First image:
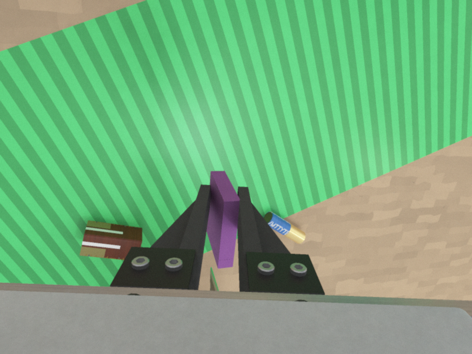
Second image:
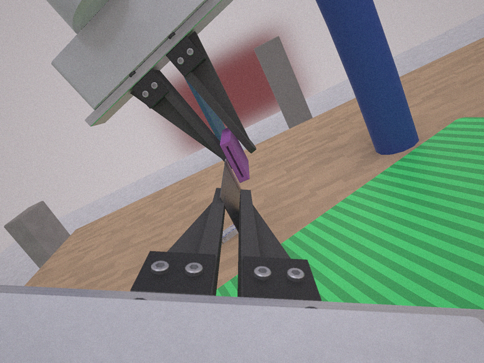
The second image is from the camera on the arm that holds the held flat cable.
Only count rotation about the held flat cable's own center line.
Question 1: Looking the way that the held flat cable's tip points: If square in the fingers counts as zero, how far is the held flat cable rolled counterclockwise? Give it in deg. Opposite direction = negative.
29
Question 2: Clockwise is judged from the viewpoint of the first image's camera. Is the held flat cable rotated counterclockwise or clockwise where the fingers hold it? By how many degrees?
clockwise, 29°
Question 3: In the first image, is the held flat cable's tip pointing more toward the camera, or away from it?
toward
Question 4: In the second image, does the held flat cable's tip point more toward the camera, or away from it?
away
